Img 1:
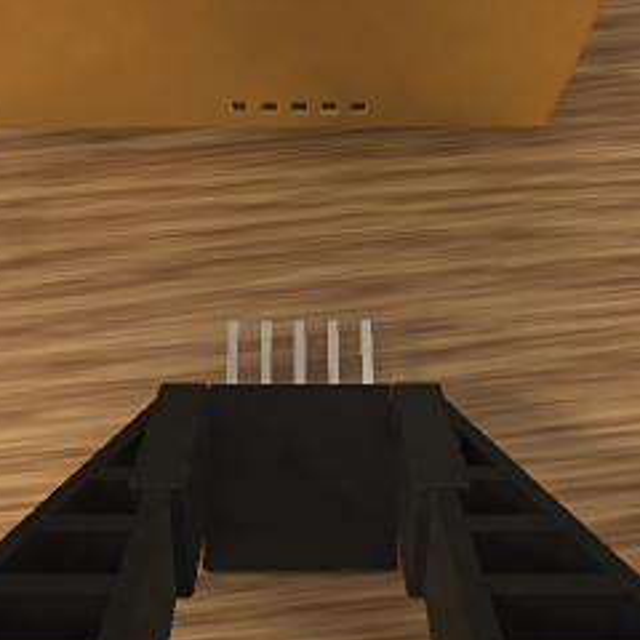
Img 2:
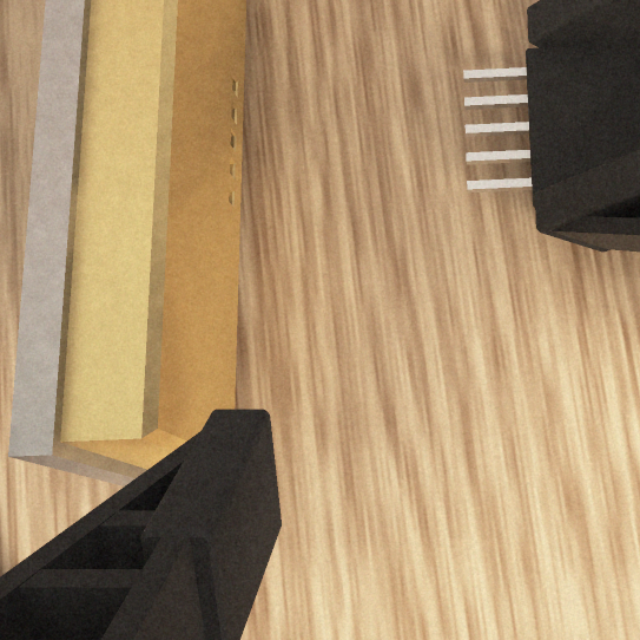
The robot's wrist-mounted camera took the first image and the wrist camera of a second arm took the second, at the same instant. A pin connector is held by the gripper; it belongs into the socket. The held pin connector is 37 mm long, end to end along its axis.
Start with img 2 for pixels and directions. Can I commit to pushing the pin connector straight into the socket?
Yes. It's lined up and straight, so push it straight in.

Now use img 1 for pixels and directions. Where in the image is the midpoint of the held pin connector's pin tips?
(299, 322)

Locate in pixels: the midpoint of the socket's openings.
(299, 108)

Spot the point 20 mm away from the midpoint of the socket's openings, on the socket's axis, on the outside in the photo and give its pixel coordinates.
(299, 210)

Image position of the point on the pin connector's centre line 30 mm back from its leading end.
(300, 519)

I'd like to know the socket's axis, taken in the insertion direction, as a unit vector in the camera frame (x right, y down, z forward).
[0.00, -0.93, 0.38]

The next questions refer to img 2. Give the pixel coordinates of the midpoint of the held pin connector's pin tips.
(465, 131)

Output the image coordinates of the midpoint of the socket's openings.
(233, 140)

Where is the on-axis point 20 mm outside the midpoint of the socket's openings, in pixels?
(350, 134)

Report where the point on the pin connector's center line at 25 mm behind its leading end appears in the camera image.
(612, 123)

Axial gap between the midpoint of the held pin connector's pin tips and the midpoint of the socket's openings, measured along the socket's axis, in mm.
39.5 mm

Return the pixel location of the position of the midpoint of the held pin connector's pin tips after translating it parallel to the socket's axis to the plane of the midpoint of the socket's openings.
(234, 141)

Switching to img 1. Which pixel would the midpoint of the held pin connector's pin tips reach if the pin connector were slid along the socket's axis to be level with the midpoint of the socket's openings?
(299, 109)

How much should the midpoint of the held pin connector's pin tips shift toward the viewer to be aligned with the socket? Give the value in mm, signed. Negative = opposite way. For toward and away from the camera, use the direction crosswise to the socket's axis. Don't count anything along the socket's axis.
+0.4
